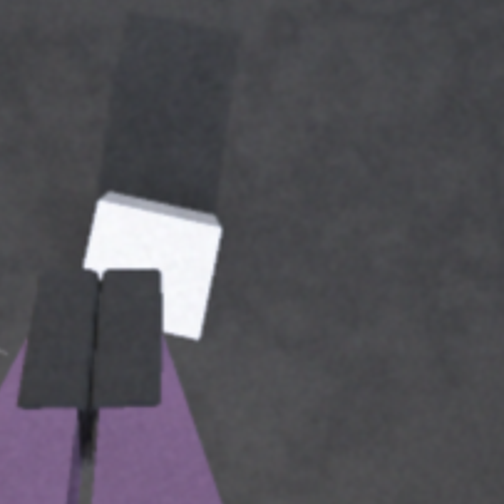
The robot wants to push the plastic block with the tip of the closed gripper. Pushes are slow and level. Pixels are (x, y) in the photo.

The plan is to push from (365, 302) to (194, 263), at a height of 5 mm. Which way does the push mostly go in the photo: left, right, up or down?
left

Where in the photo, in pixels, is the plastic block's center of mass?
(150, 259)

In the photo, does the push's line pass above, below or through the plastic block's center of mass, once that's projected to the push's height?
Through it

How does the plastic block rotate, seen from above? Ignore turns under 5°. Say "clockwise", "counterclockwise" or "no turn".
no turn
